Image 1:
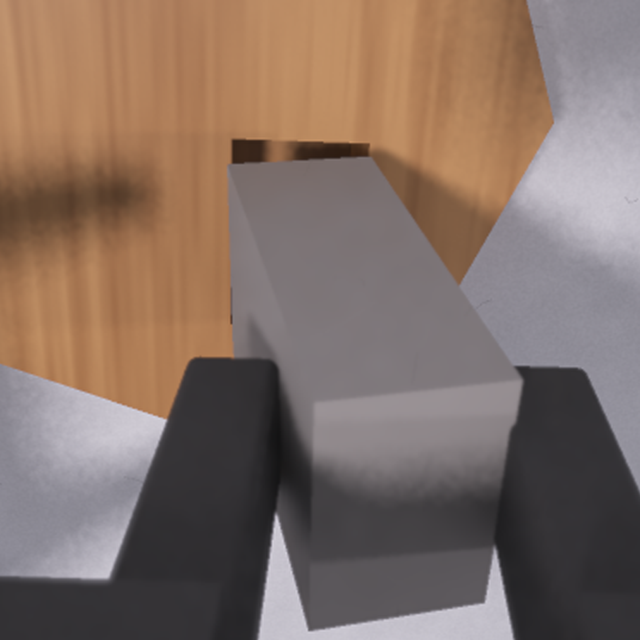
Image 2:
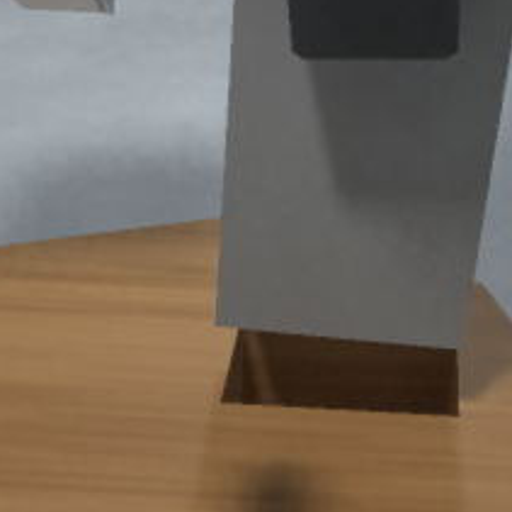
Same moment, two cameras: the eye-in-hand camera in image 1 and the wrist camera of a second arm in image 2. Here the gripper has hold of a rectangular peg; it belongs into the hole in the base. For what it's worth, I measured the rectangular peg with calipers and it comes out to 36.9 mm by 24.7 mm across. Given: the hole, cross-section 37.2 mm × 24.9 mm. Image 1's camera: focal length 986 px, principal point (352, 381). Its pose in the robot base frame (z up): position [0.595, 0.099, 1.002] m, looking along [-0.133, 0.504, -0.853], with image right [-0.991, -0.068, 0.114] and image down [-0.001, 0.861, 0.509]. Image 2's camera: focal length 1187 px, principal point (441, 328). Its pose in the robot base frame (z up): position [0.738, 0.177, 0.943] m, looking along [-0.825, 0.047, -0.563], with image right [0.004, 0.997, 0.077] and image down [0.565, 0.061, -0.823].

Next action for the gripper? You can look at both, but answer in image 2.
Swing the rectangular peg's back end 4 degrees to the left and 8 degrees toward the viewer, pivoting on its leading end. Roll it 2 degrees clockwise, as seen from its back end. Move the rectangular peg 1 mm to the right. Then slide it straight in.
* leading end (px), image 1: (298, 258)
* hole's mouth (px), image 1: (297, 237)
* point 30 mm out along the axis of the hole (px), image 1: (309, 308)
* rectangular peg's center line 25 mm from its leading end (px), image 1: (330, 331)
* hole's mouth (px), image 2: (345, 362)
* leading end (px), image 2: (341, 301)
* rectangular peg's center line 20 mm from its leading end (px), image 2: (354, 182)
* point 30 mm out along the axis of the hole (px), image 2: (351, 200)
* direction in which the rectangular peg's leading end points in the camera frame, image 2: [-0.14, 0.89, 0.44]
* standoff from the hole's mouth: 12 mm
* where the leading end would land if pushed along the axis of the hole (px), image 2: (339, 364)
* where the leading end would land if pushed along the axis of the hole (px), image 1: (294, 232)

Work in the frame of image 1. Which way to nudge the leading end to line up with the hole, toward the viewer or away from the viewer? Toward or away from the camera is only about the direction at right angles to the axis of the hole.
away
